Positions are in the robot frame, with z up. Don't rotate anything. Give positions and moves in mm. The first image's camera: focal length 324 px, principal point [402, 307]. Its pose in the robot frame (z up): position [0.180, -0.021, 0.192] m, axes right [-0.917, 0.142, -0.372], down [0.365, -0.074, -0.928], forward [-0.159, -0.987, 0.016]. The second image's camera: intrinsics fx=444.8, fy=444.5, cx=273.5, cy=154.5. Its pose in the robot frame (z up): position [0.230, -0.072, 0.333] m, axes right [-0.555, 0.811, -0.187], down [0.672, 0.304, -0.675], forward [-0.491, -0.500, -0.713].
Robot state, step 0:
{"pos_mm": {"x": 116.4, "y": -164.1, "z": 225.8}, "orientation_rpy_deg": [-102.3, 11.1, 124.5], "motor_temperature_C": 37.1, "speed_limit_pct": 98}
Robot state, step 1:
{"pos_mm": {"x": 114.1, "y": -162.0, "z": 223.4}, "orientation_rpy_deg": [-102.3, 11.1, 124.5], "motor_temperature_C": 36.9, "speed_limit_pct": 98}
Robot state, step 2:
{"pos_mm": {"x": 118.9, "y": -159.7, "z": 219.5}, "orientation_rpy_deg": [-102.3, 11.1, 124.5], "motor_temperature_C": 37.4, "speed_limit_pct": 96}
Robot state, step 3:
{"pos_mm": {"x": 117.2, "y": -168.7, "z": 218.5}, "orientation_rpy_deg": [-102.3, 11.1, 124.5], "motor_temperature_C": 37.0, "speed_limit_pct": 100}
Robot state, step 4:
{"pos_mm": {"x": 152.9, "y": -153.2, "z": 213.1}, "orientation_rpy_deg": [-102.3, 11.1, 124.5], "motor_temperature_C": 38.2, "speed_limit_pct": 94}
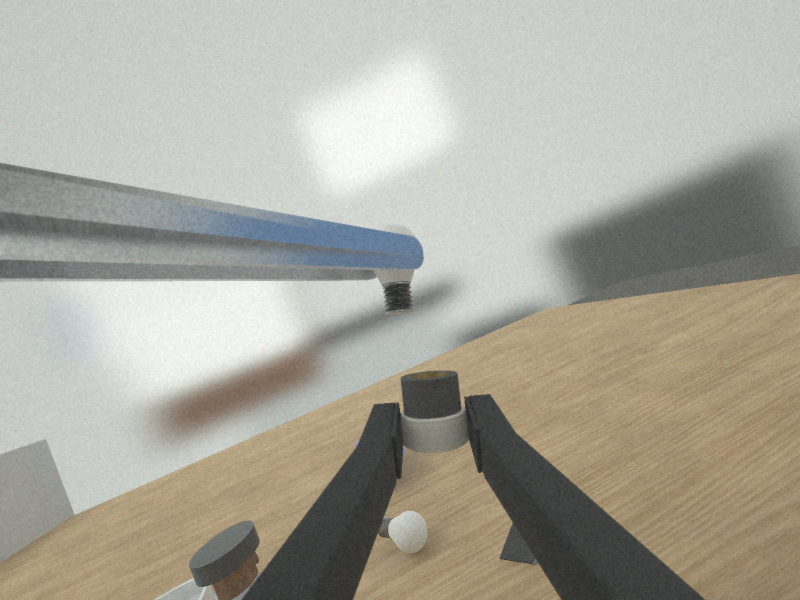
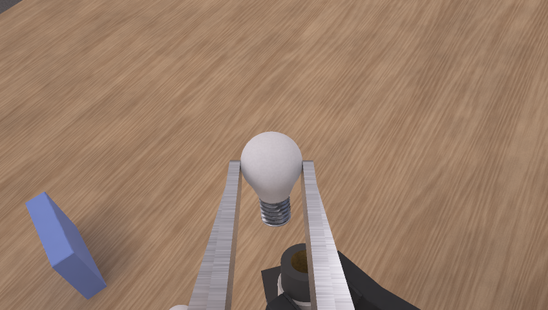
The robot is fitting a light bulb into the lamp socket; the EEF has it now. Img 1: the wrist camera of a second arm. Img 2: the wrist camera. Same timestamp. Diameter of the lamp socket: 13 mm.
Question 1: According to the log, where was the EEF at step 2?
{"x": 118.9, "y": -159.7, "z": 219.5}
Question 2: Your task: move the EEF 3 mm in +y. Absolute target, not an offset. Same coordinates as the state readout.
{"x": 152.9, "y": -150.2, "z": 213.1}
